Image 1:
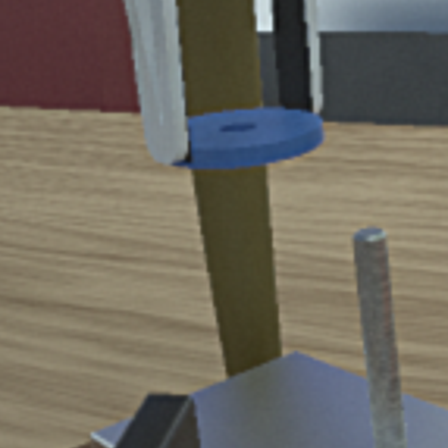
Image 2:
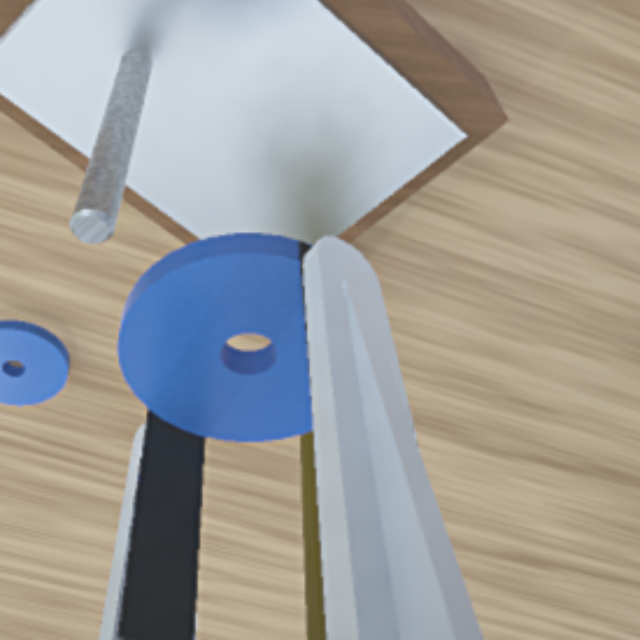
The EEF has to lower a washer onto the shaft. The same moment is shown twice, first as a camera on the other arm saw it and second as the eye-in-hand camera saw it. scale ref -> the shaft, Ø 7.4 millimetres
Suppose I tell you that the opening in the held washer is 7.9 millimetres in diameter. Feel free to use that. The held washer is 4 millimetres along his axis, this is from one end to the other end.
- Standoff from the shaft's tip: 20 mm
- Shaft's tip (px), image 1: [368, 231]
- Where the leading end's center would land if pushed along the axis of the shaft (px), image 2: [249, 234]

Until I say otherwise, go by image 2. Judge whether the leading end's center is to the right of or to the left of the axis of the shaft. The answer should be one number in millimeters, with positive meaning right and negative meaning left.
26
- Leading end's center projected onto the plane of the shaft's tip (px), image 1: [250, 236]
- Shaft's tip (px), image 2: [91, 230]
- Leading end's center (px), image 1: [240, 146]
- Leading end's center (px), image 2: [249, 330]
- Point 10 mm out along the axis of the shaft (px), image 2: [79, 274]
